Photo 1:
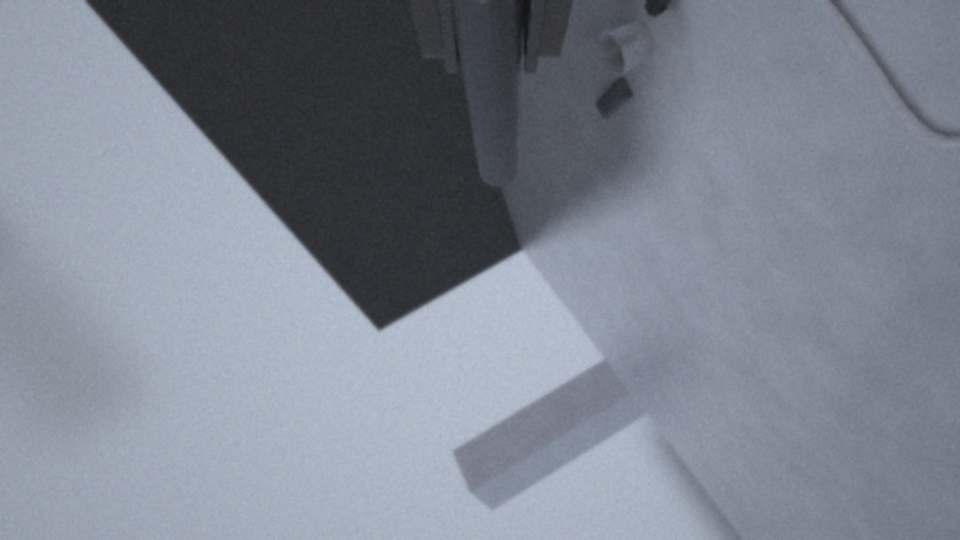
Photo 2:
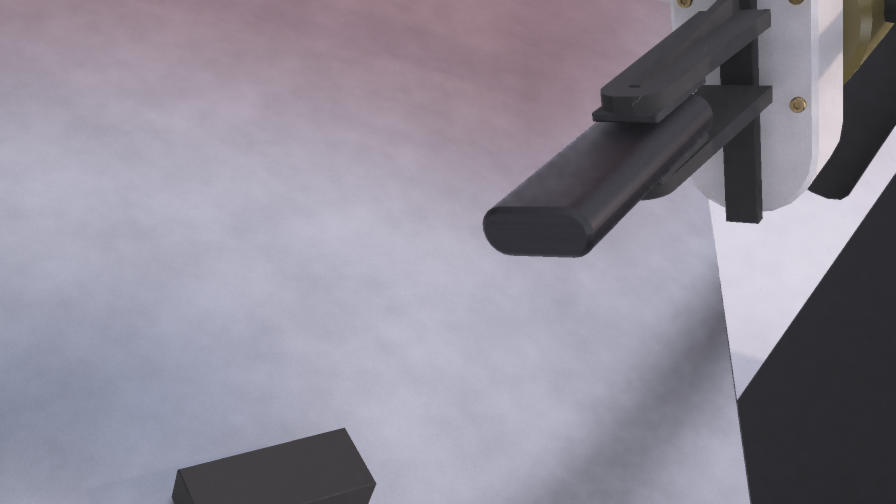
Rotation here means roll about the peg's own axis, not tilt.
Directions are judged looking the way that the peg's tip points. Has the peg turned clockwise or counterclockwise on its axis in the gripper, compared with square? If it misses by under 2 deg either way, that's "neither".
clockwise
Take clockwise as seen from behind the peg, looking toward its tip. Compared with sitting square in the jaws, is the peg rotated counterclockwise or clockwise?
clockwise
